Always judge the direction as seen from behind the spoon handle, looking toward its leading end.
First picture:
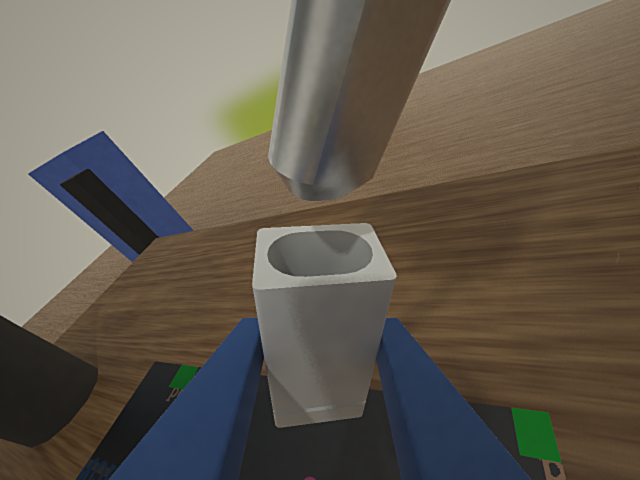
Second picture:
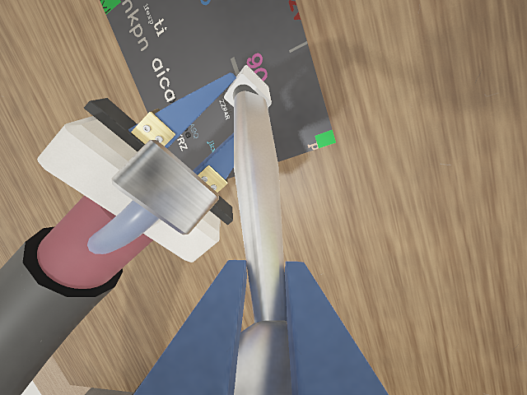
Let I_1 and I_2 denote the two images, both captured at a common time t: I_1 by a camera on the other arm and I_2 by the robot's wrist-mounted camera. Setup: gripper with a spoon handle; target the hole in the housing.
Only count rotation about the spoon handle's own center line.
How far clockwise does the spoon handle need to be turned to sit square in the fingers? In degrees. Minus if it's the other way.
-21
